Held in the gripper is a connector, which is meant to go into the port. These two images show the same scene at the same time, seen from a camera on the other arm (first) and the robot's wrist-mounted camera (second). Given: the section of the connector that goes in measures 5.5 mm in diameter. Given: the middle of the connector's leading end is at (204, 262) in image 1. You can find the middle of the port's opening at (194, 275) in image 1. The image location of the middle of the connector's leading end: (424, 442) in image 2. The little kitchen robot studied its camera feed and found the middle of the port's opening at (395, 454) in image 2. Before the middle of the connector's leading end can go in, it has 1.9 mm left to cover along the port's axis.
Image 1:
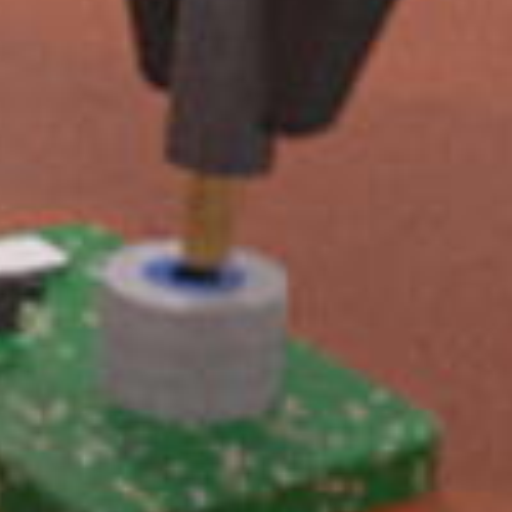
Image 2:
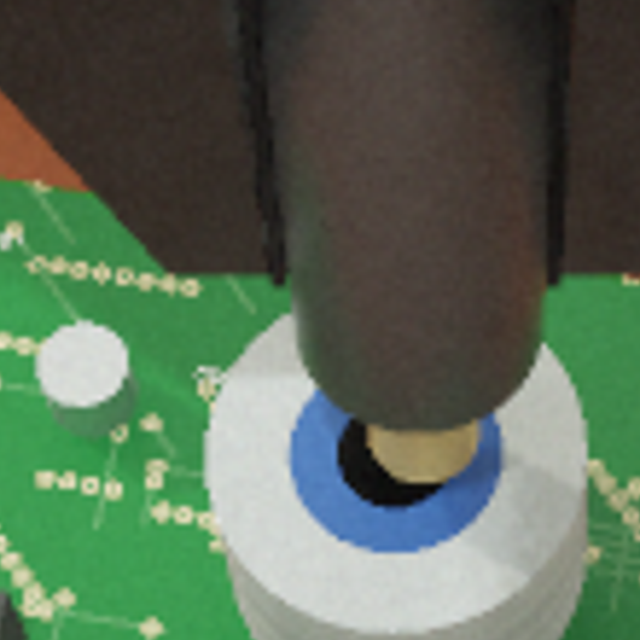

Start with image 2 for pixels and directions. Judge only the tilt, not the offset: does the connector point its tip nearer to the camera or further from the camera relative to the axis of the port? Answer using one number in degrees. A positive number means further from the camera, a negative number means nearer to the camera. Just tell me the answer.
-3

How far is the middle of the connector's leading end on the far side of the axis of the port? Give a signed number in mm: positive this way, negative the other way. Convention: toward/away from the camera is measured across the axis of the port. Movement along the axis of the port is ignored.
-0.5

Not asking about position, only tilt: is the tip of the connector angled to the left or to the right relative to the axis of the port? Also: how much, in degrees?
left, 2°

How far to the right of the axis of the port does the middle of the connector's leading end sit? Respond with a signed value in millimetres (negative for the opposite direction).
+1.5

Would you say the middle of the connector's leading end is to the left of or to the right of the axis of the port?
right
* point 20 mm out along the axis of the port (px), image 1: (207, 90)
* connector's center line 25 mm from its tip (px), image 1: (235, 29)
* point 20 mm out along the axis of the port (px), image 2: (371, 251)
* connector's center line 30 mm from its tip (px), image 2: (408, 68)
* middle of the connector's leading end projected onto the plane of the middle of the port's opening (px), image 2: (426, 459)
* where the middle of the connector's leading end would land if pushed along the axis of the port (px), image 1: (203, 280)

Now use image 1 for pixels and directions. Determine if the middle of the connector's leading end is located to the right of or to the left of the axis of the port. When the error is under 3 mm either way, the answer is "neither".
neither

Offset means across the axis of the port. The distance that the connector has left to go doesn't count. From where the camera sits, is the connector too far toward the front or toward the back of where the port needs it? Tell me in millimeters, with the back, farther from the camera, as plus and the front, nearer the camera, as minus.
-1.3 mm

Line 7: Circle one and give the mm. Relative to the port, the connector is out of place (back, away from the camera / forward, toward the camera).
Forward, toward the camera, 1.3 mm
